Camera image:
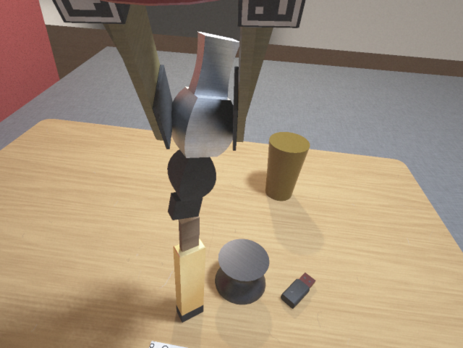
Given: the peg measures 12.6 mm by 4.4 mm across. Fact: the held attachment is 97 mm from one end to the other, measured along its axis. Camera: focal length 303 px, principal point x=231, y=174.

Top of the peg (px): x=189, y=218
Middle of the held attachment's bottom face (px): x=183, y=214
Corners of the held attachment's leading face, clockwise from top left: x=167, y=211, x=193, y=208, x=198, y=216, x=172, y=220
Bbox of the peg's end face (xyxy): [178, 212, 199, 224]
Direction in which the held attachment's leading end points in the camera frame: [-0.24, 0.85, 0.48]
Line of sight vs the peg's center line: 45°
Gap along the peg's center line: 10.6 mm
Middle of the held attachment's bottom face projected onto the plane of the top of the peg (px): x=183, y=226
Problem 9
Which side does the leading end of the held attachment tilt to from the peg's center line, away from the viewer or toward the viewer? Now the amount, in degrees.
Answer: Toward, 6°
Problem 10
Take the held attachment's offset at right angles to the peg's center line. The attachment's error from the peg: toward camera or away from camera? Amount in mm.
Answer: Toward camera, 7.1 mm.
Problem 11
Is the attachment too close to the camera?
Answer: Yes.
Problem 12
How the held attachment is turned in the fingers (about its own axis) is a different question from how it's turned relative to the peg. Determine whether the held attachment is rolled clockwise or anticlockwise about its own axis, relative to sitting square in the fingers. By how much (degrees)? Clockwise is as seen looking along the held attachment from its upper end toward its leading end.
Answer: Anticlockwise, 30°
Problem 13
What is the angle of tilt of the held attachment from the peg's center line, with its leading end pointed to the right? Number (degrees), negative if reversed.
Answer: -10
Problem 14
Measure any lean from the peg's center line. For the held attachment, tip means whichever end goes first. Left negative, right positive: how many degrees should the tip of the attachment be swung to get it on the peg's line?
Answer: 10°
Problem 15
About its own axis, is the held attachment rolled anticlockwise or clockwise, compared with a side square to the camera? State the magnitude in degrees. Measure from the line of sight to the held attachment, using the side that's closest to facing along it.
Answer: Anticlockwise, 29°
